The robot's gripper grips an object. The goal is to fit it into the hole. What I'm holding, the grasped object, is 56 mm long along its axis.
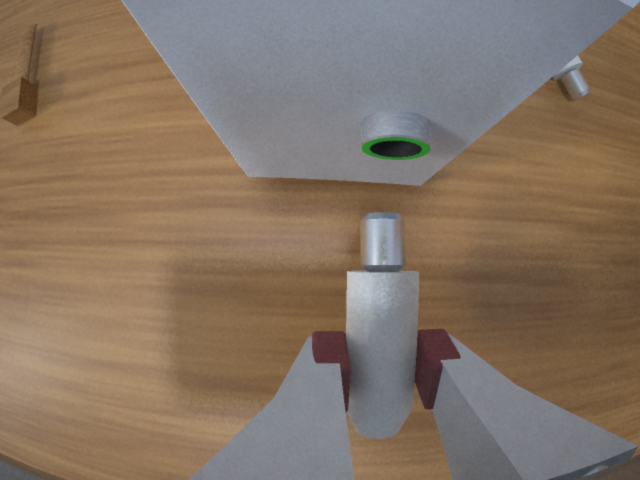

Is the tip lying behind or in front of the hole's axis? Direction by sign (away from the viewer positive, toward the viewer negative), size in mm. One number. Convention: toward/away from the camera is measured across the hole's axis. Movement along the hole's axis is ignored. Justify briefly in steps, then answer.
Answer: Tip at [383, 214], hole at [395, 149]
Gap along the axis ≈ 12.8 mm
Pushed straight in, it lands at [384, 164]
Its miss has a component of 15.3 px away from the viewer
Scale that way ≈ 1.3 px/mm
Offset = 15.3 / 1.3 = 11.8 mm
Answer: 11.8

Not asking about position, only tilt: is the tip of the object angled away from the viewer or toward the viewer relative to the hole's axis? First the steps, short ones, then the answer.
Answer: If it were straight, the object would be seen about 81° from end-on
It's seen about 83° from end-on
Its tail end leans 83 - 81 = 2° away from the viewer, so its tip points toward the viewer
Answer: Toward

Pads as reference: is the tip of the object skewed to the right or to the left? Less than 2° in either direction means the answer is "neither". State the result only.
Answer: neither

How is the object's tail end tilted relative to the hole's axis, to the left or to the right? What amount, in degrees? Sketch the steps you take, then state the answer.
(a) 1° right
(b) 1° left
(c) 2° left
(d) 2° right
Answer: Tip at [383, 214]
50 mm back along its center line: [378, 409]
If it were straight, that would be at [371, 412]
The difference has a component of 6.1 px to the right
At about 3.89 px/mm, that's 6.1 / 3.89 = 1.6 mm
Its tail end leans asin(1.6 / 50) = 2° that way, so its tip points to the left
Answer: d

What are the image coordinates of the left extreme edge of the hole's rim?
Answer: [369, 148]

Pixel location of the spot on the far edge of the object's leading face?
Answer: [383, 216]

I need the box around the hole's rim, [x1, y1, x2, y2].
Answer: [369, 140, 422, 157]

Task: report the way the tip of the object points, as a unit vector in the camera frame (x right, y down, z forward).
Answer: [0.01, -1.00, 0.04]

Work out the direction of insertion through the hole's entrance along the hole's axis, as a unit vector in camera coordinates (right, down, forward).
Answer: [0.05, -1.00, 0.07]
